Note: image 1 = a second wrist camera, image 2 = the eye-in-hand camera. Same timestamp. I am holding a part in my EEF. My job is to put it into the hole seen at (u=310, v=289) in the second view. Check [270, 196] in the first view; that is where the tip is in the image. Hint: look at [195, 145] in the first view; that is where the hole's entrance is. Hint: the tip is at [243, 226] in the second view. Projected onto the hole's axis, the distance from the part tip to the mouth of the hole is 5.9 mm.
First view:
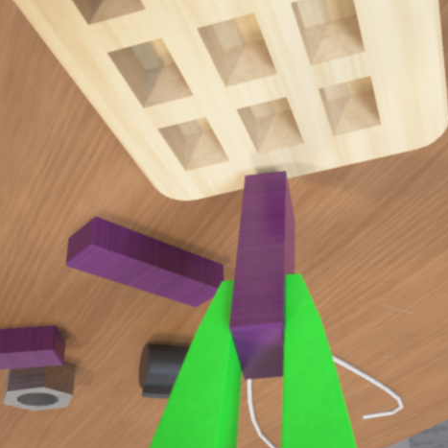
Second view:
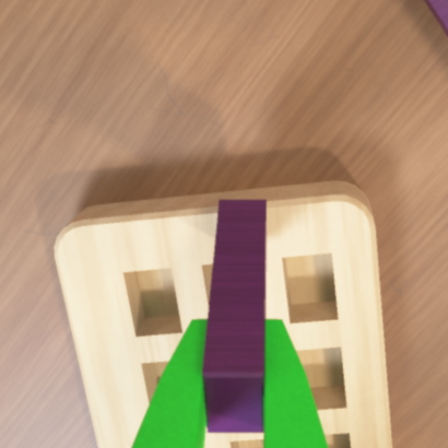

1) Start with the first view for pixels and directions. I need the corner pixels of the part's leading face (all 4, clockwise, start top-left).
[247, 175], [284, 171], [292, 217], [257, 220]
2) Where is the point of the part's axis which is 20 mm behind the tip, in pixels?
[267, 250]
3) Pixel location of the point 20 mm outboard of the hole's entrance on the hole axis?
[196, 217]
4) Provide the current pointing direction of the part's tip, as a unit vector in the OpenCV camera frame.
[0.00, -0.63, 0.77]
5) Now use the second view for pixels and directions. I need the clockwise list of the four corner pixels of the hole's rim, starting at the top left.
[281, 257], [332, 252], [338, 319], [289, 323]
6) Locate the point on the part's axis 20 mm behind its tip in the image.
[240, 288]
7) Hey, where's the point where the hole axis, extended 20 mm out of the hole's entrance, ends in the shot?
[309, 326]
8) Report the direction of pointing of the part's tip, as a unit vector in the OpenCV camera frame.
[0.00, -0.63, 0.77]
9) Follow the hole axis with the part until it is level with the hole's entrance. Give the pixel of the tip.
[246, 218]
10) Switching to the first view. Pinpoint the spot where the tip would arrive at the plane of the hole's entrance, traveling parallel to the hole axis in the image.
[268, 177]
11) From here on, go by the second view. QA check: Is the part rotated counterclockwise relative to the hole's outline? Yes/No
No
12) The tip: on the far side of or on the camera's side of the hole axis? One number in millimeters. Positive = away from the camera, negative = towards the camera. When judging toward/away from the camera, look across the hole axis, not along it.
-14
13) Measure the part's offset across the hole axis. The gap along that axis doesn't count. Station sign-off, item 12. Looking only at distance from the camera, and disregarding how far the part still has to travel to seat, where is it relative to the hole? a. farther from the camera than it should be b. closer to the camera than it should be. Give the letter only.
b
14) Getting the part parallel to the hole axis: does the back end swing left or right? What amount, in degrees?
5 deg left
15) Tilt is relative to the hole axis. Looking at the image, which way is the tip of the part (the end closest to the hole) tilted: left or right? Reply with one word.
left
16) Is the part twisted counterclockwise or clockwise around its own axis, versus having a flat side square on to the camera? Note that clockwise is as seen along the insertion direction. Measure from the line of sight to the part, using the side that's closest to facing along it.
counterclockwise
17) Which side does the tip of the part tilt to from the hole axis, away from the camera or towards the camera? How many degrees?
18 deg towards
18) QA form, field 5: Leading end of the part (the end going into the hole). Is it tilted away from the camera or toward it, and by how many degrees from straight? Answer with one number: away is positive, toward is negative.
-18°
